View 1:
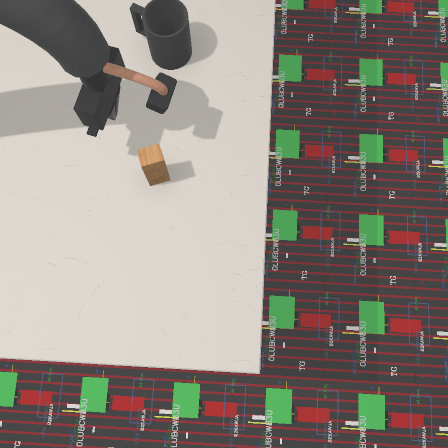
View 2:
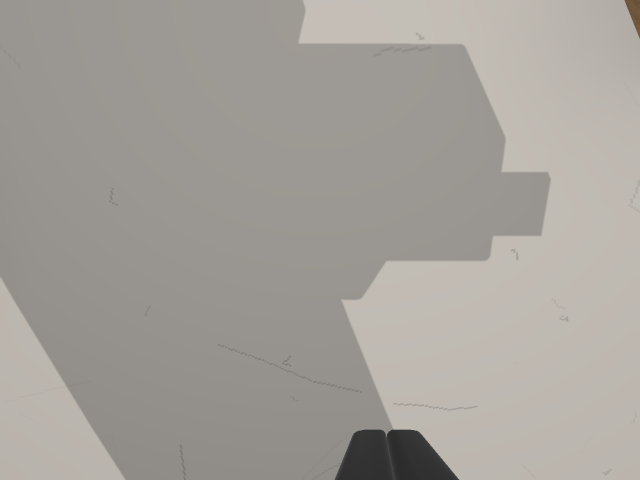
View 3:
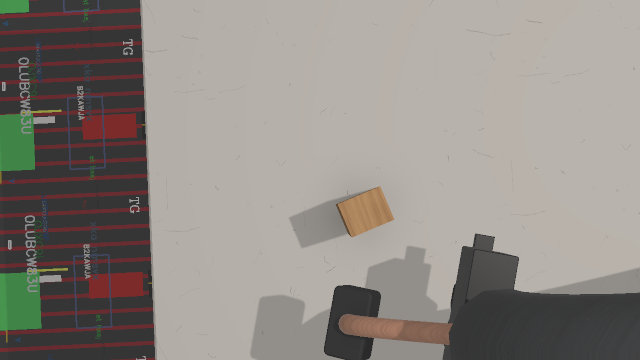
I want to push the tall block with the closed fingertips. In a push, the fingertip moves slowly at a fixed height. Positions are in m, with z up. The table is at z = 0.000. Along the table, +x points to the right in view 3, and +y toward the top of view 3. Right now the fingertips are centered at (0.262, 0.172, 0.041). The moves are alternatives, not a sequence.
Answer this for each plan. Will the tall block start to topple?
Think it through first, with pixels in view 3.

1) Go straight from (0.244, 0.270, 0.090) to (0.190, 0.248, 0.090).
Center of mass: (363, 211)
Path: (441, 186) to (371, 216)
The push is 0.090 m up, and the edge of the base is 0.018 m past the center of mass.
Tipping takes table friction over about 0.2, and most tables have more.
Answer: Yes.

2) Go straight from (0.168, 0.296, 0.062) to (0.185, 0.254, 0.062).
Center of mass: (363, 211)
Path: (342, 154) to (362, 208)
The push is 0.062 m up, and the edge of the base is 0.014 m past the center of mass.
Tipping takes table friction over about 0.2, and most tables have more.
Answer: Yes.
